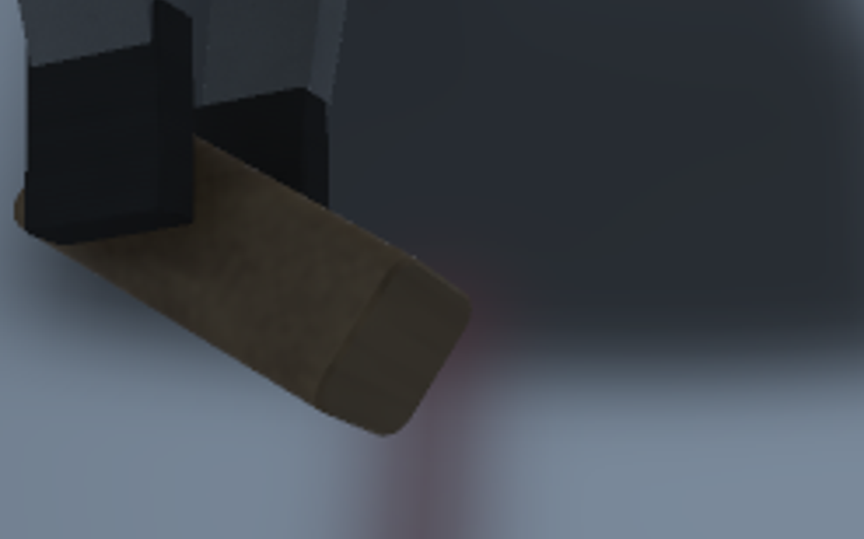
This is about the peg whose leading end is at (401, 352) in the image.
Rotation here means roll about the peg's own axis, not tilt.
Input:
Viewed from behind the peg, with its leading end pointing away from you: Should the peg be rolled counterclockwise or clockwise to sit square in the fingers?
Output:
Clockwise
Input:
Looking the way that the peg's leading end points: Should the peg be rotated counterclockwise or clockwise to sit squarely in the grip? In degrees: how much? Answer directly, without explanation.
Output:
Clockwise, 5°
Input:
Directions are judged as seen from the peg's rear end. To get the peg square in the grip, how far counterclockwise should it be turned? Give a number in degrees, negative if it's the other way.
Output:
-5
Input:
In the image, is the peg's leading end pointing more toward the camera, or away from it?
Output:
Toward
